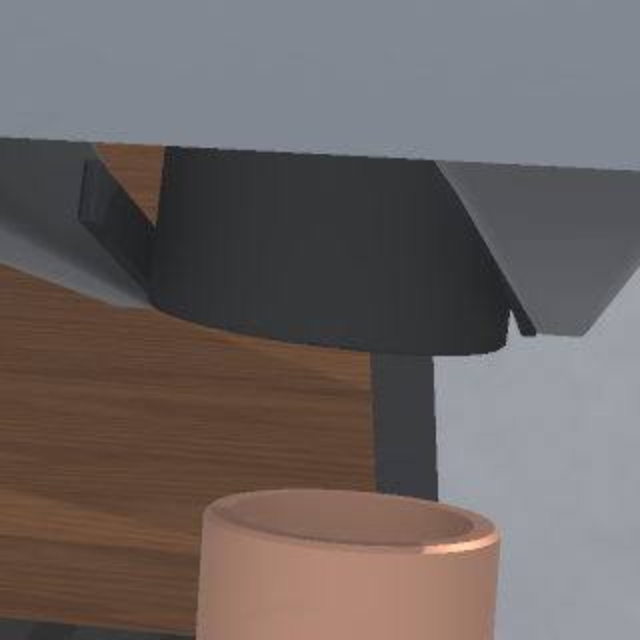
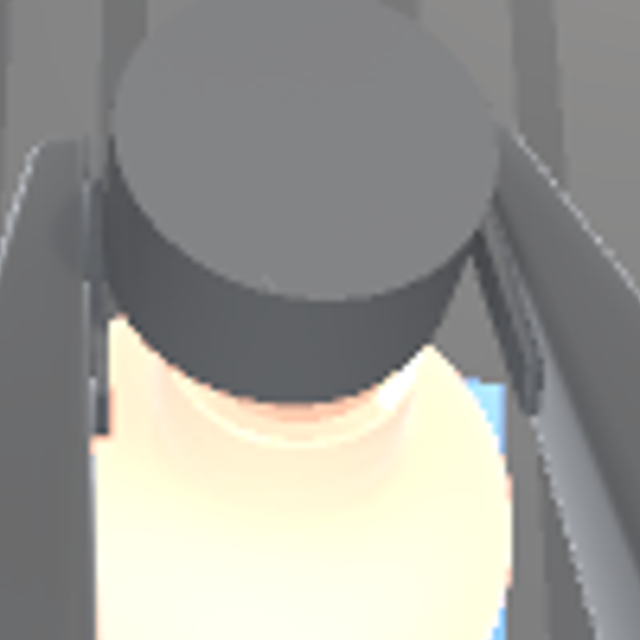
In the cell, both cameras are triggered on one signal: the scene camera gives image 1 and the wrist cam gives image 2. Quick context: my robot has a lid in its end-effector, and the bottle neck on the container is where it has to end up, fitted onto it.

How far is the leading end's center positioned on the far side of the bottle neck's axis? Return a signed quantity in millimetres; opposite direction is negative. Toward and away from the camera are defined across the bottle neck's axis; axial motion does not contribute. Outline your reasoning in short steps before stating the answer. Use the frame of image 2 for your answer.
Image 2: leading end at (277, 245), bottle neck at (293, 320)
Image 1: leading end at (326, 322), bottle neck at (352, 516)
Let g be the gap along the axis, d the offset away from image 2's camera, and s the offset to the right in image 2
s ≈ -2.3 mm
In image 2 it looks 5.7 mm out along the axis: 0.51 g + 0.86 d + 0.01 s = 5.7
In image 1 it looks 15.2 mm out along the axis: 0.98 g + 0.17 d - 0.07 s = 15.2
Solving: g = 15.8 mm, d = -2.7 mm
Answer: -2.7

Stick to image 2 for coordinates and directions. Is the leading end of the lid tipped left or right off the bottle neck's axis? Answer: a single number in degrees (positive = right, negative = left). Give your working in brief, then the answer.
Leading end at (277, 245)
10 mm back along its center line: (294, 175)
If it were straight, that would be at (287, 174)
The difference has a component of 7.7 px right
At about 13.06 px/mm, that's 7.7 / 13.06 = 0.6 mm
Its rear end leans asin(0.6 / 10) = 3° that way, so its leading end points left
Answer: -3

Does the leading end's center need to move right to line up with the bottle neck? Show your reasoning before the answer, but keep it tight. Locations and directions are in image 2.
Leading end at (277, 245), bottle neck at (293, 320)
Gap along the axis ≈ 15.7 mm
Pushed straight on, it lands at (263, 342)
Its miss has a component of 25.9 px left
Scale that way ≈ 11.38 px/mm
Offset = 25.9 / 11.38 = 2.3 mm
Answer: yes
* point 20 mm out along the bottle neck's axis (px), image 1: (368, 270)
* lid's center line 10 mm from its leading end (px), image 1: (341, 198)
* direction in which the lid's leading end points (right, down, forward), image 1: [-0.12, 0.99, 0.08]
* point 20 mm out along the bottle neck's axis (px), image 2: (313, 193)
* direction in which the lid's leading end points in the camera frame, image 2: [-0.10, 0.64, 0.76]
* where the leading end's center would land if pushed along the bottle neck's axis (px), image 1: (313, 517)

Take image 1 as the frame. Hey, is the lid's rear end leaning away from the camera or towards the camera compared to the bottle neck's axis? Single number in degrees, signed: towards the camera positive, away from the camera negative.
1
